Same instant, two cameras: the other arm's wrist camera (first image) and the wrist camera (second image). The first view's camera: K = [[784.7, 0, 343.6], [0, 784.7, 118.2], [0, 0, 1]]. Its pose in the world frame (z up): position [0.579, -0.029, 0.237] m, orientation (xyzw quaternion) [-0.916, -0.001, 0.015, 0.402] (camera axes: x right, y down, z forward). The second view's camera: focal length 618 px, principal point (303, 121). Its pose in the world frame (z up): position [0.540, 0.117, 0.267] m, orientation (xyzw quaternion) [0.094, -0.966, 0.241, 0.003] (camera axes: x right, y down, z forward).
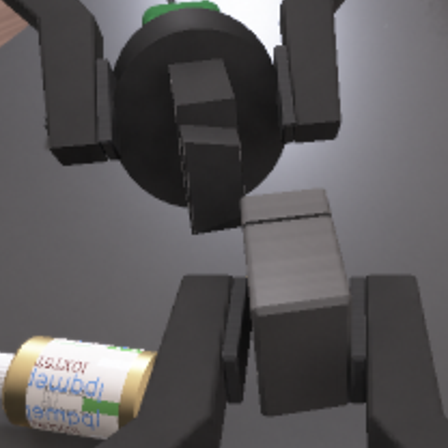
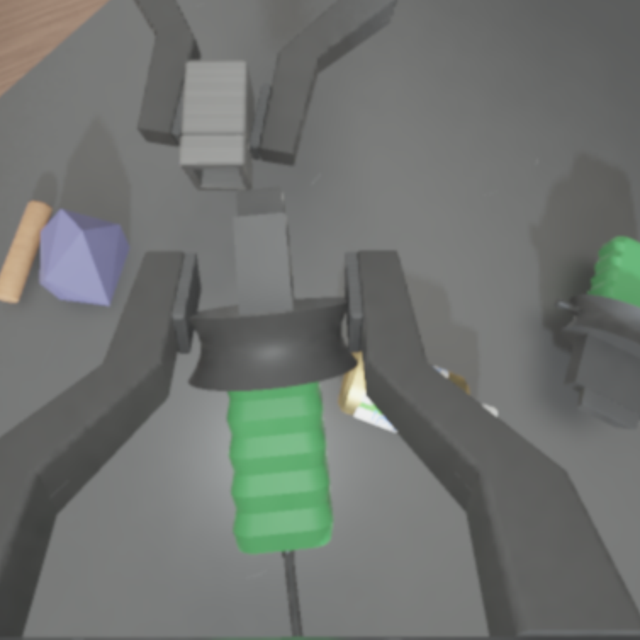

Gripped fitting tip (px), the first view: (216, 185)
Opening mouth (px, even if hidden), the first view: (285, 245)
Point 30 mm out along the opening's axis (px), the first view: (270, 149)
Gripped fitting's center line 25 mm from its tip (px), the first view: (202, 123)
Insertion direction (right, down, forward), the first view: [0.17, 0.56, -0.81]
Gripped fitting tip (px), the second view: (261, 193)
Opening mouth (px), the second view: (218, 178)
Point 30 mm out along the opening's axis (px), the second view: (213, 304)
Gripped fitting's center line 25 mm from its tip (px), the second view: (269, 306)
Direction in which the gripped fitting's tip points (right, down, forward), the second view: [-0.09, -0.97, 0.22]
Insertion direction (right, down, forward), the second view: [0.00, -0.94, 0.34]
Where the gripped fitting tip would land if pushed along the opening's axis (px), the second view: (261, 166)
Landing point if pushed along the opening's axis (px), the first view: (218, 207)

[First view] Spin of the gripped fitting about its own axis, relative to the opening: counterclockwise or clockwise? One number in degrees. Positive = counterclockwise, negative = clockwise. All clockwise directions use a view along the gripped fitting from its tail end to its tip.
0

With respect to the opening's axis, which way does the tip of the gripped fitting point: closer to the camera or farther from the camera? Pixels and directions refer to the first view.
Closer

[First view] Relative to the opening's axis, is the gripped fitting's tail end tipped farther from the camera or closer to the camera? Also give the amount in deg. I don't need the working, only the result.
7° farther

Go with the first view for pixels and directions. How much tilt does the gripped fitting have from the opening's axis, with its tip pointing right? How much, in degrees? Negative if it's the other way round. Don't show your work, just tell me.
5

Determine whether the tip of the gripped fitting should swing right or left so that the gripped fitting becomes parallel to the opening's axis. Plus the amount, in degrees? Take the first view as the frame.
5° left

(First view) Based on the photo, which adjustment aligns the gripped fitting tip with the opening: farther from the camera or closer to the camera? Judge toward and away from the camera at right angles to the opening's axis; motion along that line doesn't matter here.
Farther

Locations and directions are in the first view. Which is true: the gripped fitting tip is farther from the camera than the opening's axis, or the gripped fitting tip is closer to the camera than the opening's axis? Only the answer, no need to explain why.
Closer
